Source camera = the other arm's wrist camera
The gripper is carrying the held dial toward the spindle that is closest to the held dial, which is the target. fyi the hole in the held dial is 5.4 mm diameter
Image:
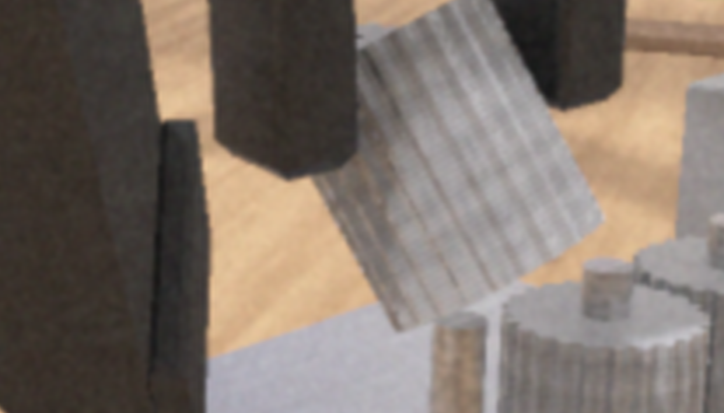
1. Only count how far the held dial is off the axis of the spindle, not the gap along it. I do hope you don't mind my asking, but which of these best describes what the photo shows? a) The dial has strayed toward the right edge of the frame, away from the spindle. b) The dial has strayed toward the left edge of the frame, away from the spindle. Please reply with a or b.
a
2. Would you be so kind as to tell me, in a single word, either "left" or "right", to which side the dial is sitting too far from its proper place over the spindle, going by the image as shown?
right
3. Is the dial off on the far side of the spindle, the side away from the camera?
No
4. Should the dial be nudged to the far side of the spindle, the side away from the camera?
Yes
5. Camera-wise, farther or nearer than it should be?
Nearer
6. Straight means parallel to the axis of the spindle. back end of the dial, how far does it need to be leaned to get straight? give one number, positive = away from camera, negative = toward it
-11.1°
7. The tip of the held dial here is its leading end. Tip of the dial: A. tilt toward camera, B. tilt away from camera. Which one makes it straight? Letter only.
B
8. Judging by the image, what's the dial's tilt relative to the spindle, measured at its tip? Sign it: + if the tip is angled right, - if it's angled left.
30.7°
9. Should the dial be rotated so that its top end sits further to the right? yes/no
yes
